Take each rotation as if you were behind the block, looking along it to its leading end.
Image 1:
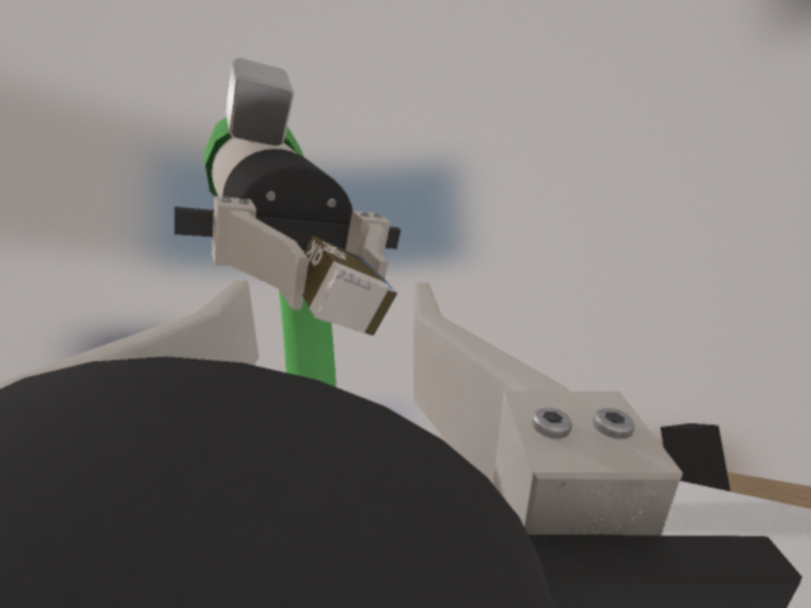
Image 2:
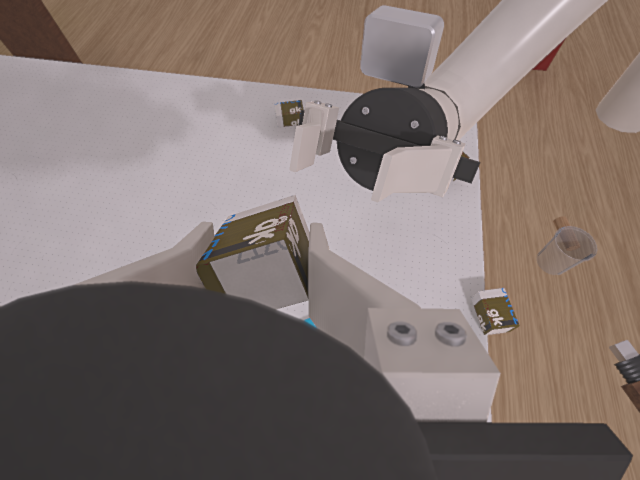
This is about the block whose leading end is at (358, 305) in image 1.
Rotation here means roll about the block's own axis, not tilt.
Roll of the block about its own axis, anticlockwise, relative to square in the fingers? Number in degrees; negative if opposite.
19
